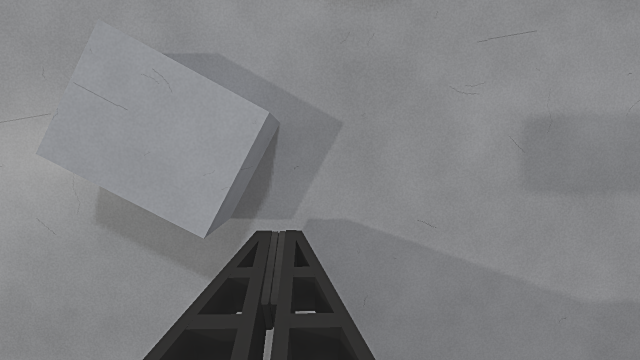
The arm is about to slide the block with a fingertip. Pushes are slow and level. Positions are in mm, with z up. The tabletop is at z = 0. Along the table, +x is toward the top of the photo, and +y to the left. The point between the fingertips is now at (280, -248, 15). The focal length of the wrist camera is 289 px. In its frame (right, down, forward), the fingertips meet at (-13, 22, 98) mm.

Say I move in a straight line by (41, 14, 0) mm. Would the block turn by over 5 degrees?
Yes.

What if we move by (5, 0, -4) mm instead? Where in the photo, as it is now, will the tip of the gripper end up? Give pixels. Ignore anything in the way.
(281, 227)

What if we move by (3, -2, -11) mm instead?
(288, 228)

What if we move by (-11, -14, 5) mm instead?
(322, 282)

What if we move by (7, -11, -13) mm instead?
(312, 217)

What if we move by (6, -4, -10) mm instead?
(294, 219)
